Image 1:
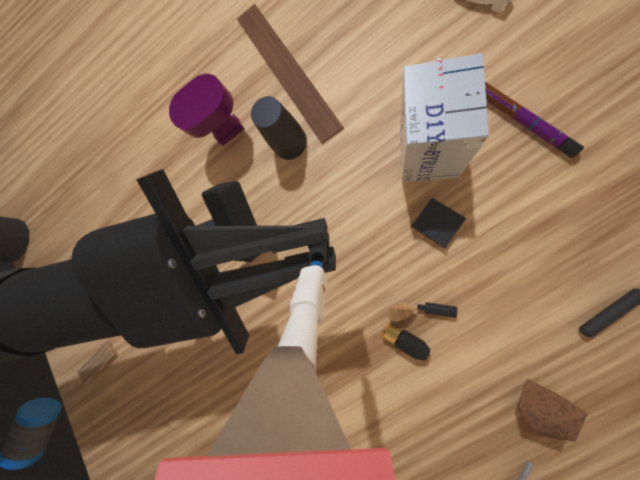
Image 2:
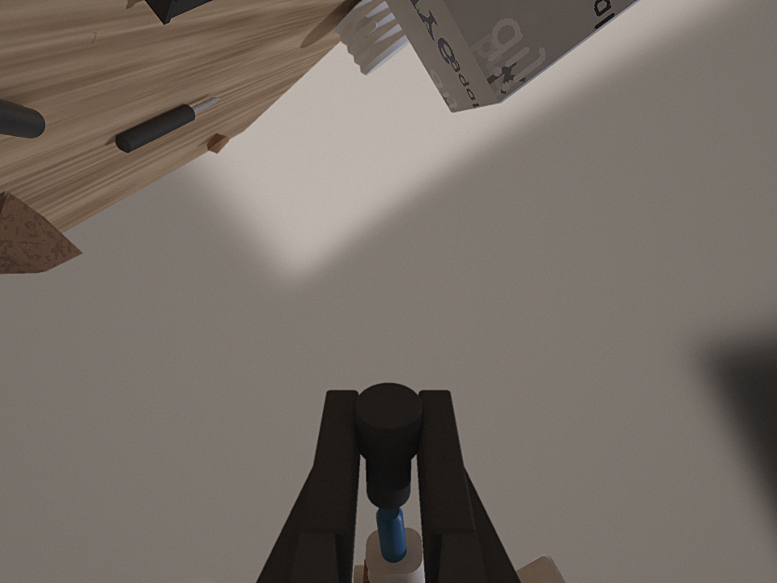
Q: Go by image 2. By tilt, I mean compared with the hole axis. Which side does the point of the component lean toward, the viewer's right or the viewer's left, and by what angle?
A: The viewer's left, 5°
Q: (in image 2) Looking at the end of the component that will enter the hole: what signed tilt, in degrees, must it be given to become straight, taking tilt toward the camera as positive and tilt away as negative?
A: 2°
